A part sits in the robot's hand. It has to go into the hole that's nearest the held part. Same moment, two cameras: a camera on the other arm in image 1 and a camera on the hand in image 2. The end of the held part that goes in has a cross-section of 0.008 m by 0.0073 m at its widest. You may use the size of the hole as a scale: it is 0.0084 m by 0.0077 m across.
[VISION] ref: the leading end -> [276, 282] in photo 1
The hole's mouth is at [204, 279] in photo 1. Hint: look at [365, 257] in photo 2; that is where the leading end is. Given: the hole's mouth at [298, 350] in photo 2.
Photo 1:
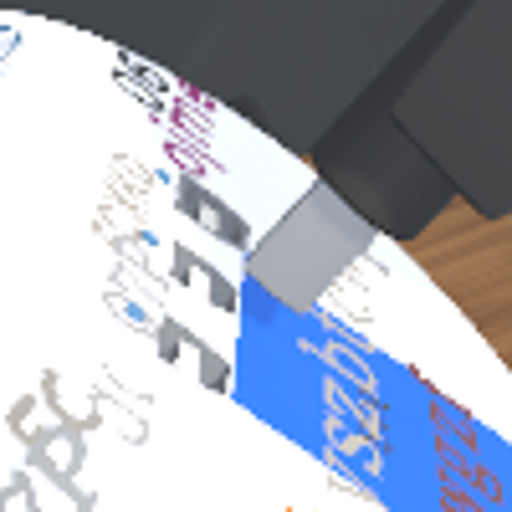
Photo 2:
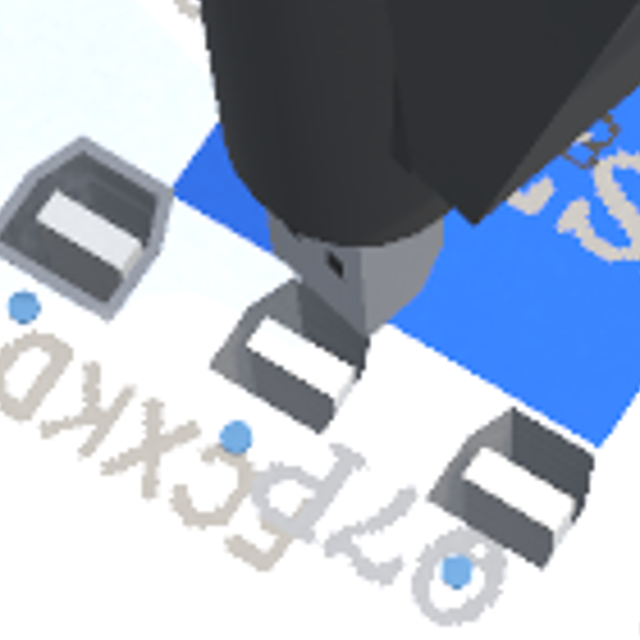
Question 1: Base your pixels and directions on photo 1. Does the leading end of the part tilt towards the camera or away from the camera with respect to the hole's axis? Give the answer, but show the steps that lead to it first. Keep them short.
If it were straight, the part would be seen about 70° from end-on
It's seen about 71° from end-on
Its back end leans 71 - 70 = 1° away from the camera, so its leading end points towards the camera
Answer: Towards
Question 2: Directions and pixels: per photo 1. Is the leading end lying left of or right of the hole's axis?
Right
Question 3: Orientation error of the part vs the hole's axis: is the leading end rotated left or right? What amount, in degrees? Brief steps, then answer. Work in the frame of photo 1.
Leading end at [276, 282]
10 mm back along its center line: [346, 207]
If it were straight, that would be at [343, 206]
The difference has a component of 3.6 px right
At about 10.81 px/mm, that's 3.6 / 10.81 = 0.3 mm
Its back end leans asin(0.3 / 10) = 2° that way, so its leading end points left
Answer: Left, 2°
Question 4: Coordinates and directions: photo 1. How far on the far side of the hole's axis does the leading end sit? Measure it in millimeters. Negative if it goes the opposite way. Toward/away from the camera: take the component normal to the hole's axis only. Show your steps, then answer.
Photo 1: leading end at [276, 282], hole at [204, 279]
Photo 2: leading end at [365, 257], hole at [298, 350]
Let g be the gap along the axis, d the offset away from photo 1's camera, and s the offset to the right in photo 1
s ≈ 5.4 mm
In photo 1 it looks 4.3 mm out along the axis: 0.93 g + 0.37 d - 0.01 s = 4.3
In photo 2 it looks 4.4 mm out along the axis: 0.45 g + 0.75 d + 0.48 s = 4.4
Solving: g = 4.9 mm, d = -0.5 mm
Answer: -0.5
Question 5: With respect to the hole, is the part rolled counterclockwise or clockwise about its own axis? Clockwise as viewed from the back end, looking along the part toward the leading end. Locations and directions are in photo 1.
Clockwise
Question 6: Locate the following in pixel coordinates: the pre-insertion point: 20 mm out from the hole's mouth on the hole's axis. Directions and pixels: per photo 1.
[335, 126]
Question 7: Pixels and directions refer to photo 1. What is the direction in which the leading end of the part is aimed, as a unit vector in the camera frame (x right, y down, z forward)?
[-0.64, 0.70, 0.32]
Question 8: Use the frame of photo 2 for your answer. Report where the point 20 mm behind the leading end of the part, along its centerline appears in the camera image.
[346, 38]
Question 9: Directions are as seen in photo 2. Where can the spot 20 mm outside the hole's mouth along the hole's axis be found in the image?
[267, 171]
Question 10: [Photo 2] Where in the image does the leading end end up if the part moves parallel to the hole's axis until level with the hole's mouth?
[369, 297]
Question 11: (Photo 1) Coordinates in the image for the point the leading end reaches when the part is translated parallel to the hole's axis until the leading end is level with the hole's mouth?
[245, 317]
